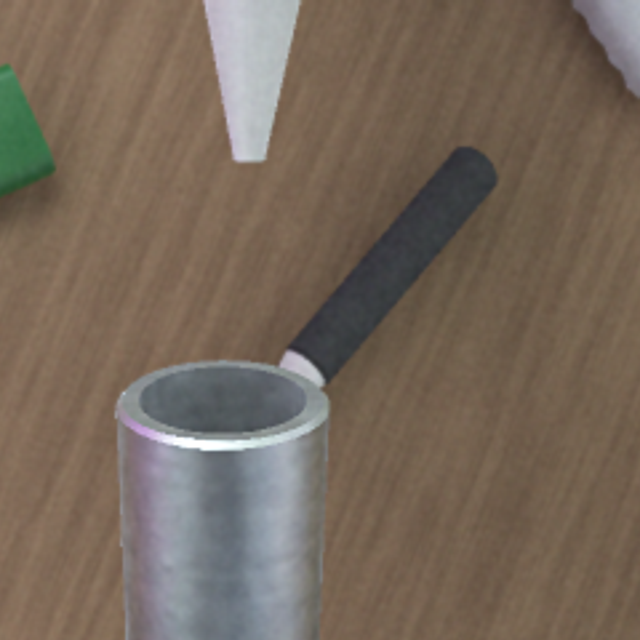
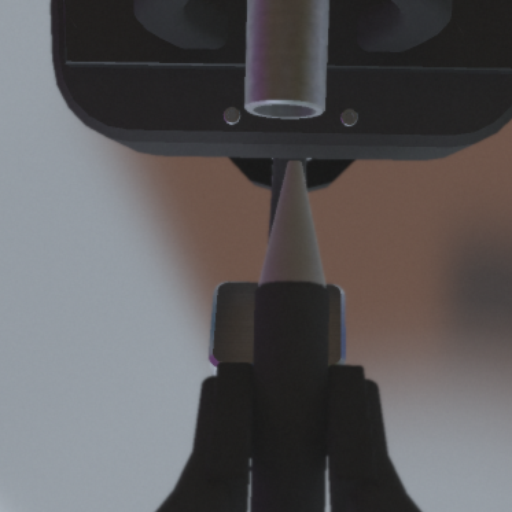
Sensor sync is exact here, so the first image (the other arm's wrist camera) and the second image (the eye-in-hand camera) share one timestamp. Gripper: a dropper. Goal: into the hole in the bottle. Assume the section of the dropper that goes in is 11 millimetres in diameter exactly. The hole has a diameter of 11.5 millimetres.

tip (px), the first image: (249, 160)
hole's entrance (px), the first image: (222, 398)
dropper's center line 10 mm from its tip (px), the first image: (252, 6)
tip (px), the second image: (294, 162)
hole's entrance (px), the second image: (284, 111)
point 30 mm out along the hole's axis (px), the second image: (279, 279)
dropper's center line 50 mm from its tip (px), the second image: (288, 472)
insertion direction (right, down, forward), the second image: [0.03, -0.99, -0.15]
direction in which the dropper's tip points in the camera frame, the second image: [0.02, -1.00, 0.04]
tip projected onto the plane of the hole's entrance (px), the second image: (297, 90)
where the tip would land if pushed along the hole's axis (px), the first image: (247, 311)
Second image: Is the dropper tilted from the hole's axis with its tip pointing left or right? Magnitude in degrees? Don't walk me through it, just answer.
left, 0.7°
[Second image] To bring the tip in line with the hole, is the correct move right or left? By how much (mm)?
left, 2.0 mm
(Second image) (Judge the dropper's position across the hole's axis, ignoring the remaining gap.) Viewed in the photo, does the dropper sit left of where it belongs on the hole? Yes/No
No
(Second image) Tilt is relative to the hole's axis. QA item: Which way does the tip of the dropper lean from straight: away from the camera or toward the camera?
The tip leans 10.6° away from the camera.
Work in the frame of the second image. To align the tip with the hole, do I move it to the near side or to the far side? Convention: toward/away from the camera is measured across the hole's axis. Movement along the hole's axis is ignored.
far side
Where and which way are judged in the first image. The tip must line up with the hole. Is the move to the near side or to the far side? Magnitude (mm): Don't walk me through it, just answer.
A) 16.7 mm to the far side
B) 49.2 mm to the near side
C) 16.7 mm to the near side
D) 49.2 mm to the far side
C
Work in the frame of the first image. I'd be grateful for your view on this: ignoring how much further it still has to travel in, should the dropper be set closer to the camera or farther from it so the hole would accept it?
closer
